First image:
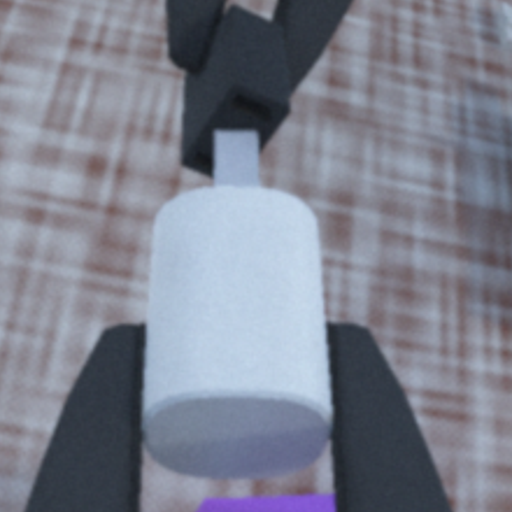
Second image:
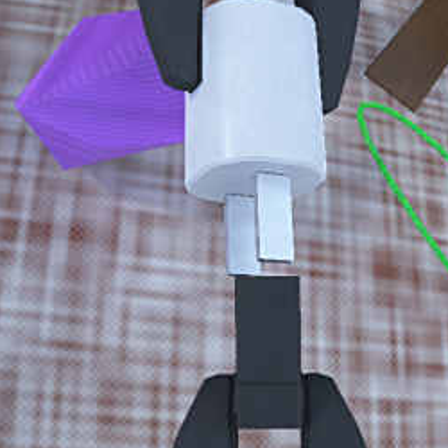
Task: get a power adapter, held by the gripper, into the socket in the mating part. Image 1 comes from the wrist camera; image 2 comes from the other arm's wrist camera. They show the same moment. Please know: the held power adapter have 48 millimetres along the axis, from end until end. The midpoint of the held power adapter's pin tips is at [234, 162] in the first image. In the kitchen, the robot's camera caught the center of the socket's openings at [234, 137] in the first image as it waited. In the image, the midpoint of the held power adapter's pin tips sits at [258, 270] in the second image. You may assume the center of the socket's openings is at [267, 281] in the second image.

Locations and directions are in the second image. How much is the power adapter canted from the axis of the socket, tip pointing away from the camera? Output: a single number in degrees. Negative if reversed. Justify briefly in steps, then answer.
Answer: Tip at [258, 270]
30 mm back along its center line: [252, 112]
If it were straight, that would be at [257, 106]
The difference has a component of 5.1 px further from the camera
At about 1.78 px/mm, that's 5.1 / 1.78 = 2.9 mm
Its back end leans asin(2.9 / 30) = 6° that way, so its tip points nearer to the camera
Answer: -6
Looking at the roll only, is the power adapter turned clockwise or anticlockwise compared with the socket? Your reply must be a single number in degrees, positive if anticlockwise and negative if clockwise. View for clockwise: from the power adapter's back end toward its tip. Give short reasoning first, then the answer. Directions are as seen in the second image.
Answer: Across its tip, its midline runs from [242, 269] to [274, 271]
Matched to the socket, that would run from [240, 271] to [276, 269]
So it's rolled about 27° anticlockwise
Answer: 27
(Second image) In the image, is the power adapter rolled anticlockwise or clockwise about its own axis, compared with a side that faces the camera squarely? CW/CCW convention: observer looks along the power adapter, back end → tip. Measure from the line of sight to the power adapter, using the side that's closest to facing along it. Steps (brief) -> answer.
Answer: Across its tip, its midline runs from [242, 269] to [274, 271]
Square to the camera, that would run from [240, 271] to [276, 269]
So it's rolled about 26° anticlockwise
Answer: Anticlockwise
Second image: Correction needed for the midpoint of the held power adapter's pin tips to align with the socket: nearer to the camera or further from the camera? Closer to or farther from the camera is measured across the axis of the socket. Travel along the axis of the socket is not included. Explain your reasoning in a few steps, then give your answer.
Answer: The second image: tip at [258, 270], socket at [267, 281]
The first image: tip at [234, 162], socket at [234, 137]
Let g be the gap along the axis, d the offset away from the second image's camera, and s the offset to the right in the second image
s ≈ -1.5 mm
In the second image it looks 2.0 mm out along the axis: 1.0 g - 0.09 d = 2.0
In the first image it looks 3.9 mm out along the axis: 0.63 g + 0.67 d - 0.39 s = 3.9
Solving: g = 2.3 mm, d = 2.8 mm
Answer: Nearer
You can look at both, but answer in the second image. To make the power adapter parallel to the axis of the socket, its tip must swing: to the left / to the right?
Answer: Left
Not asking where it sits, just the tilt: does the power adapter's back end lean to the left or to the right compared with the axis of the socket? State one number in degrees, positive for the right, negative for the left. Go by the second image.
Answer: -2
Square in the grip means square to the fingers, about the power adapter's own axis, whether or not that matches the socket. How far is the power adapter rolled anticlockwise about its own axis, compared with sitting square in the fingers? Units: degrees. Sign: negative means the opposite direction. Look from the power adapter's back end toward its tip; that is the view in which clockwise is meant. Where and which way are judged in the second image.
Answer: -3
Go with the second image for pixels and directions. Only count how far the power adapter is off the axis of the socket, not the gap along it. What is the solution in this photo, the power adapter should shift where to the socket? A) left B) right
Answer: B
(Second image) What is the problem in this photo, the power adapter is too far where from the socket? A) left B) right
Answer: A
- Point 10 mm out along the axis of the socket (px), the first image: [235, 180]
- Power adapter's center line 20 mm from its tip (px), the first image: [234, 264]
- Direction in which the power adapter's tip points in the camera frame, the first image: [-0.03, -0.76, 0.65]
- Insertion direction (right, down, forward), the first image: [-0.05, -0.69, 0.73]
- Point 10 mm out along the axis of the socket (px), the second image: [267, 223]
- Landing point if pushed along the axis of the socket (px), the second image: [258, 283]
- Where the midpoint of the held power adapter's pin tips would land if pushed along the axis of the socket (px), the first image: [234, 153]
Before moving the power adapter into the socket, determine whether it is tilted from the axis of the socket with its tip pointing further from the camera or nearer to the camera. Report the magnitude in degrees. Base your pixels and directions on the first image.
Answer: 6° nearer
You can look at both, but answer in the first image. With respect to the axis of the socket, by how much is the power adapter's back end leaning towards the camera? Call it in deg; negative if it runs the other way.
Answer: -6
